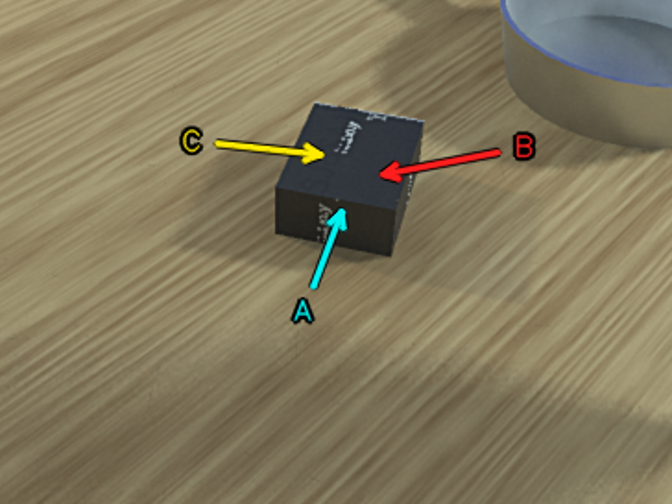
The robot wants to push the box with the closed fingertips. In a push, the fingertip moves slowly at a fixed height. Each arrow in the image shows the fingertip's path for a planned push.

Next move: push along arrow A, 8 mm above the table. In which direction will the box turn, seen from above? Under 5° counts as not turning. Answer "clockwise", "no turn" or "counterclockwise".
no turn
